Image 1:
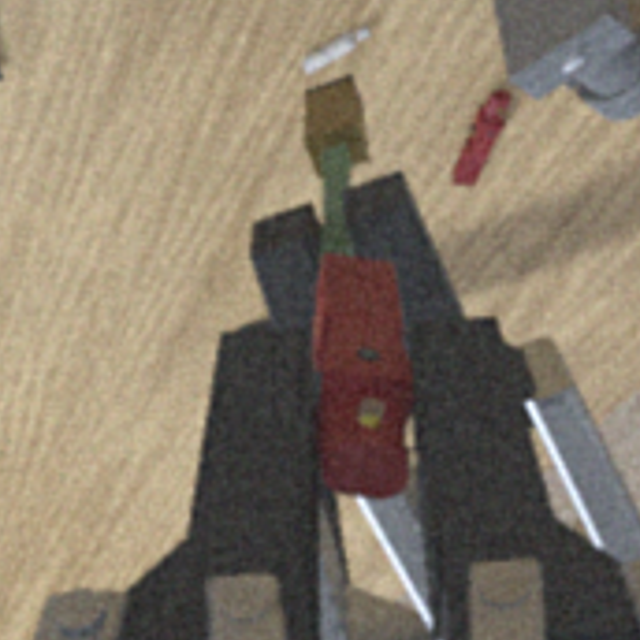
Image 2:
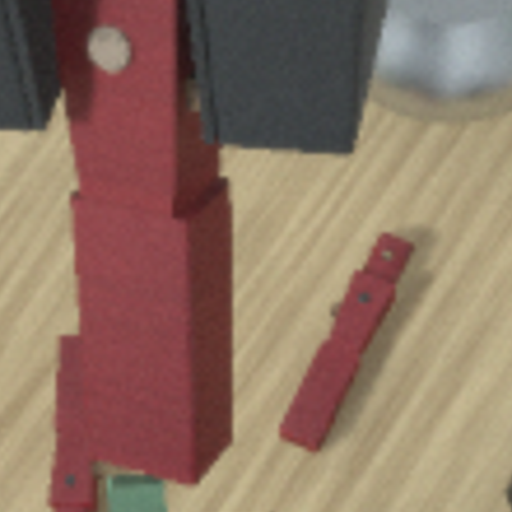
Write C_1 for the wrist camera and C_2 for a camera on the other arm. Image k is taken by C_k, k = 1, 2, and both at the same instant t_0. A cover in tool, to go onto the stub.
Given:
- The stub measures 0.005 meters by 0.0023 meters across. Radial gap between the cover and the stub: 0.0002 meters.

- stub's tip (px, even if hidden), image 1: x=339, y=276
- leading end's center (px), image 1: x=355, y=282
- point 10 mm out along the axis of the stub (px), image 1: x=339, y=300
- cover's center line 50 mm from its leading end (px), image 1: x=363, y=440
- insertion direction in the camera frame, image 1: [-0.01, -0.35, 0.94]
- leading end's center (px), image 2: x=160, y=450
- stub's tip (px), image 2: x=136, y=479
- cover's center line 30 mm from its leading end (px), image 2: x=148, y=125
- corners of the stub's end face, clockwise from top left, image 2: x=111, y=476, x=159, y=473, x=160, y=483, x=112, y=486
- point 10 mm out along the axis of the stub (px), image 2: x=131, y=384
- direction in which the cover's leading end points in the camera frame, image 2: [0.05, 0.80, 0.59]
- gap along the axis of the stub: 3.4 mm
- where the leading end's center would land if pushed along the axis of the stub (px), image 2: x=162, y=482
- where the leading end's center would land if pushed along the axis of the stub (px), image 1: x=354, y=274

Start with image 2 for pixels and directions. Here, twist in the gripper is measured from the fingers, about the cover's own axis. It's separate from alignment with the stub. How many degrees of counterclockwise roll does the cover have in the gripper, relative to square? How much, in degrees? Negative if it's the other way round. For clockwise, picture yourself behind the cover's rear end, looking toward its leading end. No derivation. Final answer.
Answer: -13

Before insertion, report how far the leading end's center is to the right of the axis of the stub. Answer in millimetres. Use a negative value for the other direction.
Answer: 2.2

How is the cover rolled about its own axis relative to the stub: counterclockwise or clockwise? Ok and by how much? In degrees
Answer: clockwise, 30°

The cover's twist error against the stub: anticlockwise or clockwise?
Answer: The twist error is clockwise.

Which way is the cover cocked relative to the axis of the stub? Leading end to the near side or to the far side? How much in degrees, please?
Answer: 0°

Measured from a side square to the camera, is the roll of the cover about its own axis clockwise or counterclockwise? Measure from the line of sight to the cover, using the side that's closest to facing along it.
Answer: clockwise
